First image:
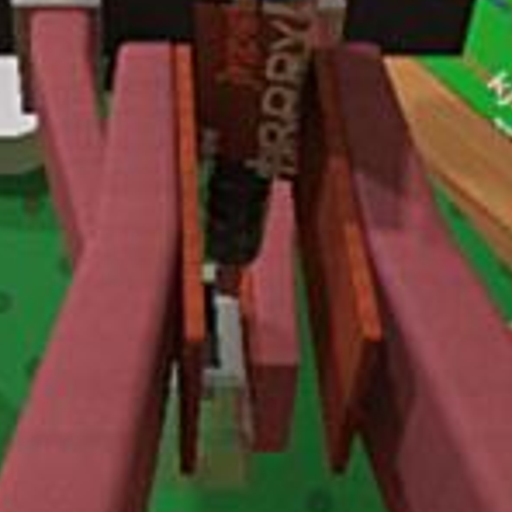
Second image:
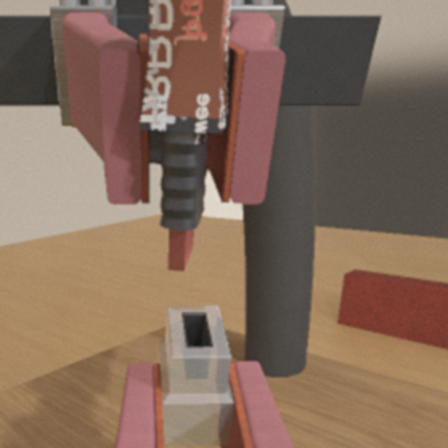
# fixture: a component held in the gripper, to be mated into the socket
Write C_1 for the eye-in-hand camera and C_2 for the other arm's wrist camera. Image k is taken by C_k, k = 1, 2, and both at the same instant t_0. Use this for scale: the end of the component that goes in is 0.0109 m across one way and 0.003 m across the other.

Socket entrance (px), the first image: (197, 323)
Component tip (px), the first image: (233, 261)
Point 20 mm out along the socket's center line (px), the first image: (204, 223)
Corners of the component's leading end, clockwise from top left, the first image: (229, 226), (252, 230), (238, 298), (214, 294)
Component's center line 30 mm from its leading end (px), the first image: (252, 74)
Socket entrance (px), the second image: (196, 328)
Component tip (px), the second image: (181, 258)
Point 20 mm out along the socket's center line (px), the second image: (203, 233)
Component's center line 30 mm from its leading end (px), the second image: (189, 67)
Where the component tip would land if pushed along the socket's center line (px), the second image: (177, 325)
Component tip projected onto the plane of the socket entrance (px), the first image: (226, 332)
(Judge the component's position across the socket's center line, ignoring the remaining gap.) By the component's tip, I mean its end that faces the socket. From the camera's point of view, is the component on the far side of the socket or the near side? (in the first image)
The near side
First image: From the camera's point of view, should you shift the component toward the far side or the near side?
The far side
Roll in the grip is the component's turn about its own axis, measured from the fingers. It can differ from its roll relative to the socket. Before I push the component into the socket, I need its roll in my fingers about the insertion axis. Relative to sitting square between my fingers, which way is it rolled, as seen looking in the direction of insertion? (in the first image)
Clockwise
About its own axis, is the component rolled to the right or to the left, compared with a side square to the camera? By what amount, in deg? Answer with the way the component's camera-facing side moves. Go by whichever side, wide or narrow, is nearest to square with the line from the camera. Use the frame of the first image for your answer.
Left, 5 deg
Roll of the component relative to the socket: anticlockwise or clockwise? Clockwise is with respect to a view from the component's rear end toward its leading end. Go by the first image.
Clockwise
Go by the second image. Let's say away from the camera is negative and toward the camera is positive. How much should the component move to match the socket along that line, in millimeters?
+1.0 mm
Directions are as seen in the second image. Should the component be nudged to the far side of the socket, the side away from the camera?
No
